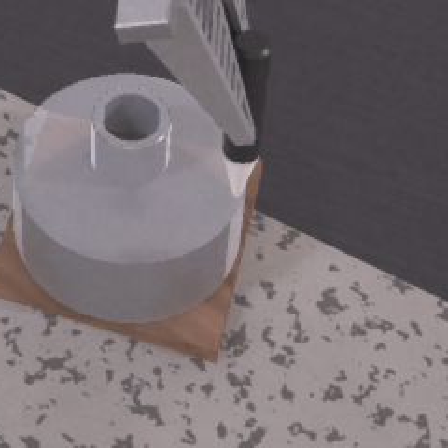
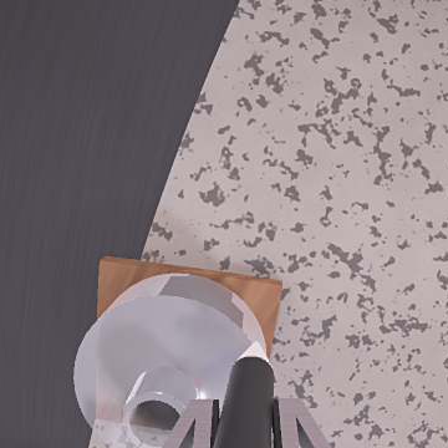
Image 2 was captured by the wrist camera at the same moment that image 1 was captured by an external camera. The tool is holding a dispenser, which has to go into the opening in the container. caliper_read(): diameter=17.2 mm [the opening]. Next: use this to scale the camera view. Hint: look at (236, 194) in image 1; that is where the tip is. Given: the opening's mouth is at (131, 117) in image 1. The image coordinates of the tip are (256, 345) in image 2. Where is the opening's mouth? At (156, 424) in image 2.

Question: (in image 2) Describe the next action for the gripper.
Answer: Swing the dispenser's rear end 2° right, pivoting on its tip. Shift the dispenser 22.5 mm left and 37.7 mm away from the camera. Then guide it straight in.

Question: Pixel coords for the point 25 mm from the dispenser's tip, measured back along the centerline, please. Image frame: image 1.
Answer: (242, 132)

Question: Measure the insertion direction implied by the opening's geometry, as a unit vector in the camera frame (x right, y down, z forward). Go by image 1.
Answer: [0.02, 0.74, 0.67]

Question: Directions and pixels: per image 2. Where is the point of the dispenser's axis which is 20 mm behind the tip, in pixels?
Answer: (251, 379)

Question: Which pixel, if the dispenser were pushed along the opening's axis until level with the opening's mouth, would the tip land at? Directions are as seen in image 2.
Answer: (256, 330)

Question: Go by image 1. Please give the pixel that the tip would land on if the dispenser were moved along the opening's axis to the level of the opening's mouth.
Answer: (233, 217)
